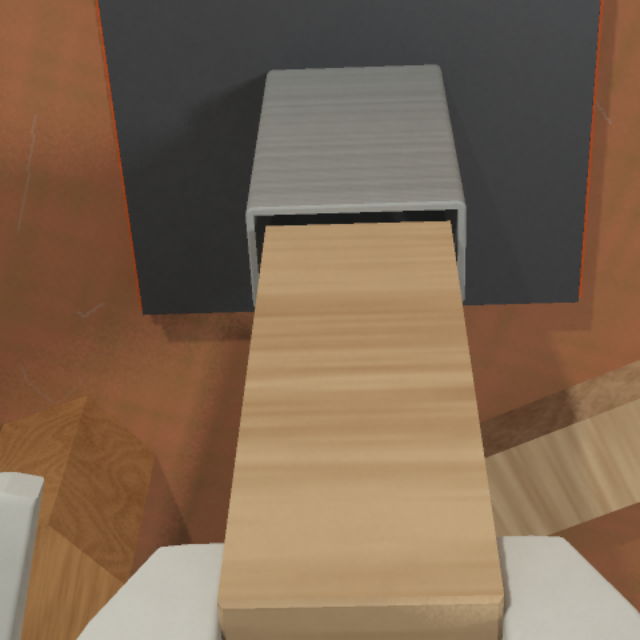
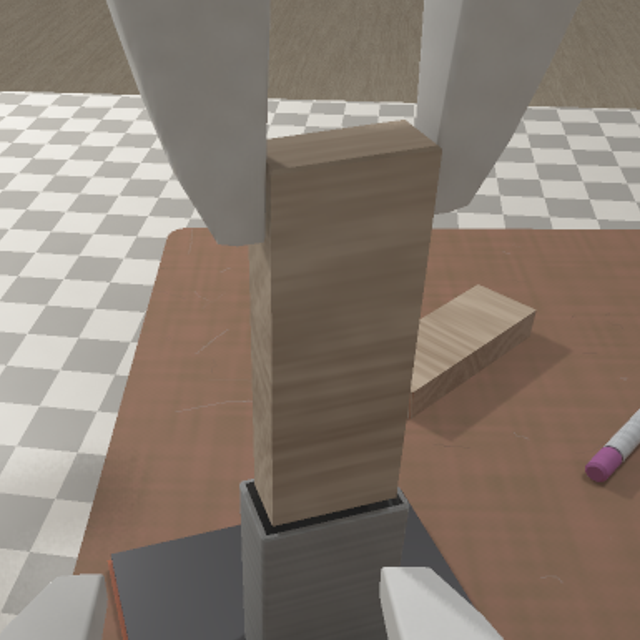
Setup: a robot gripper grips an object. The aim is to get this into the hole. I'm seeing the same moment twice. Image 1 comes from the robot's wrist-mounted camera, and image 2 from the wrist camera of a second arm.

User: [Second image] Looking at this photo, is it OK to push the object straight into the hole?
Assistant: Yes. It's lined up and straight, so guide it straight in.
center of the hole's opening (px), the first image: [357, 258]
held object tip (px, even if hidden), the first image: [359, 259]
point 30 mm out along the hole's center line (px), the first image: [358, 366]
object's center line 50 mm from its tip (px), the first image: [360, 459]
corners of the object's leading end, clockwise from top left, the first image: [269, 227], [446, 222], [446, 290], [274, 294]
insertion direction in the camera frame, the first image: [0.00, -0.51, 0.86]
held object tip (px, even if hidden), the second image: [324, 492]
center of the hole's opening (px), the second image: [323, 493]
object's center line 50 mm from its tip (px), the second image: [334, 304]
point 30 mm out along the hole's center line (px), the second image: [329, 389]
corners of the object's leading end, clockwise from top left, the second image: [257, 487], [370, 461], [392, 498], [274, 525]
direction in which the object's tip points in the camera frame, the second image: [0.04, 0.77, 0.63]
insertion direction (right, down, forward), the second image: [0.03, 0.78, 0.63]
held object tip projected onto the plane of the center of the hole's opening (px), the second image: [324, 493]
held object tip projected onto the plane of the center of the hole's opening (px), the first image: [359, 258]

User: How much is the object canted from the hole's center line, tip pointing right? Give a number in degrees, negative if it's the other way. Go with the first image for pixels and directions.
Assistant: 0
